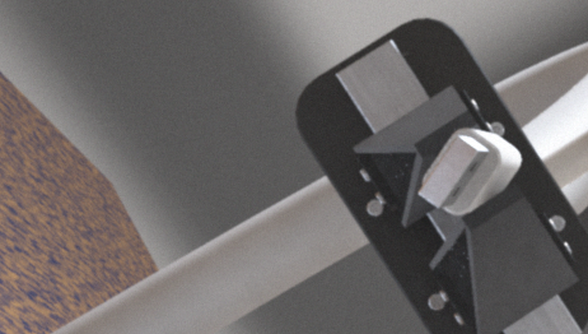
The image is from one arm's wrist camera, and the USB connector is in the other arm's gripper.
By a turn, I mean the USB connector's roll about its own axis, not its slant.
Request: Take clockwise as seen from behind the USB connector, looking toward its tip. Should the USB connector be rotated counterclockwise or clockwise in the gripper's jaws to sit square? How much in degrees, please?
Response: 21° counterclockwise

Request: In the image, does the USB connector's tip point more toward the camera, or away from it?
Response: toward
